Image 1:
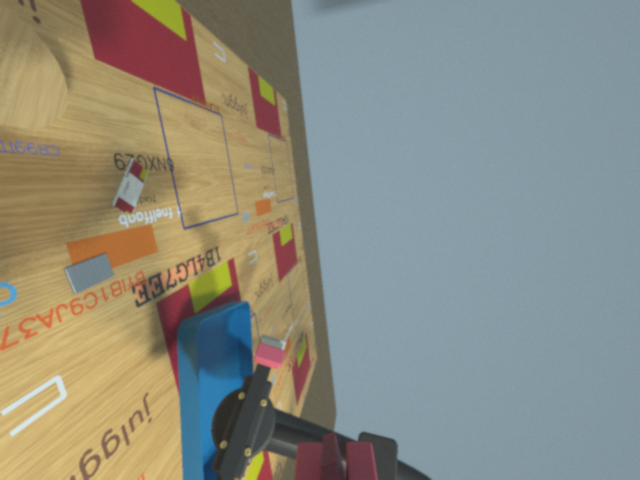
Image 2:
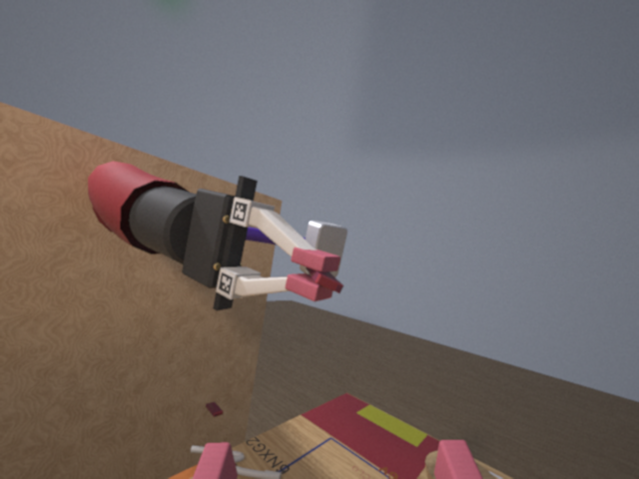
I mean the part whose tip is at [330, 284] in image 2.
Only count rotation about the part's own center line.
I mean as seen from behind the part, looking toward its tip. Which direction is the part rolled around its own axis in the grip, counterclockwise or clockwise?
counterclockwise
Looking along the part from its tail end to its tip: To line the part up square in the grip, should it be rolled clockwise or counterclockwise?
clockwise
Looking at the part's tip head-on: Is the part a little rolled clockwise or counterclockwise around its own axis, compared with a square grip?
clockwise
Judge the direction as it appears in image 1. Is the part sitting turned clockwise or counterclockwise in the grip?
counterclockwise
